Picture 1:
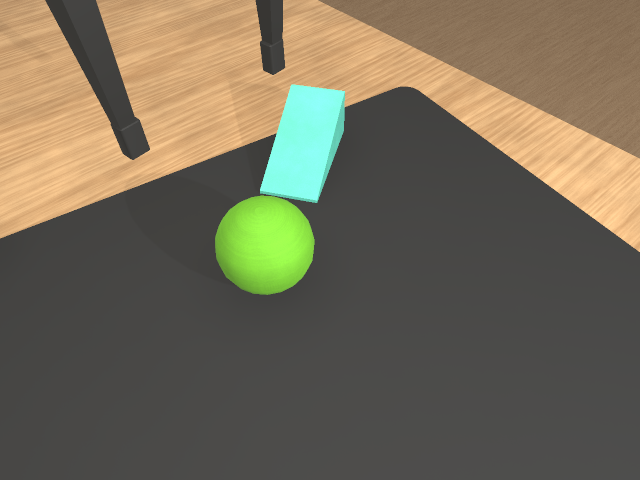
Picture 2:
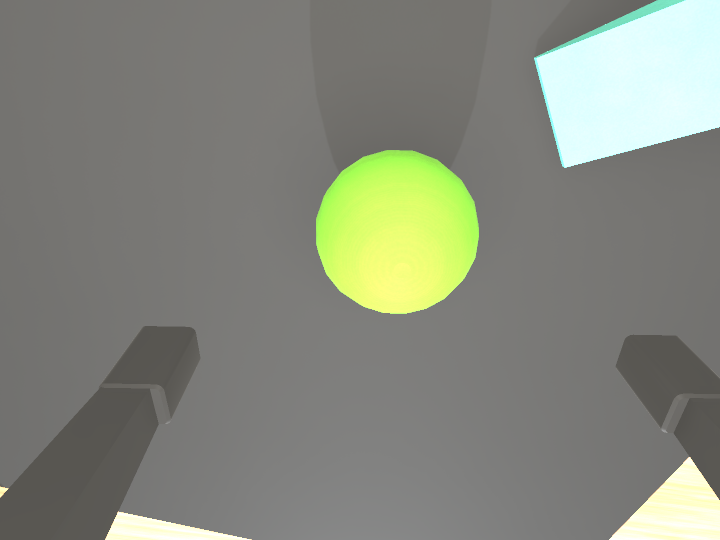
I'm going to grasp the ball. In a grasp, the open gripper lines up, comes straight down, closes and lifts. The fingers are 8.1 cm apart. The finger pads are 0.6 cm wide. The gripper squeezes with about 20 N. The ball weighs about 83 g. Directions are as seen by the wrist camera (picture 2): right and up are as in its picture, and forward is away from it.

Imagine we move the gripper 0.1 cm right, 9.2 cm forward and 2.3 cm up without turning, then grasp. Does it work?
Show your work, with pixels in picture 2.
Open fingertips: (283, 247) and (490, 251)
Their height above the table: 4.0 cm
Way in: clear.
The fingers overlap it by 2.4 cm from their tips.
Width at the pads: 6.1 cm
Once gripped, the pads press on it about 10° from head-on.
Weight: about 83 g
Center of mass: (396, 232), 0.4 cm horizontally from the middle of where it's gripped
The pads can hold that.
Answer: Yes
